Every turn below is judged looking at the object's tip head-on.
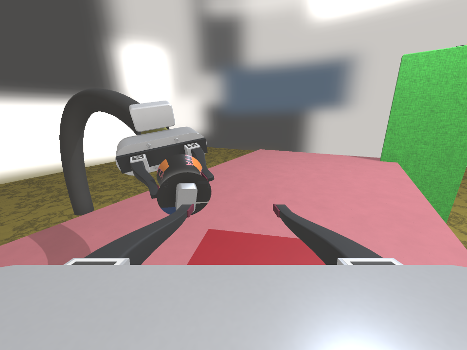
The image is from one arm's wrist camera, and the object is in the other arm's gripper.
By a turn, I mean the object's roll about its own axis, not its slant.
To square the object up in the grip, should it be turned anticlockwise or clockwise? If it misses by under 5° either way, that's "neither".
anticlockwise
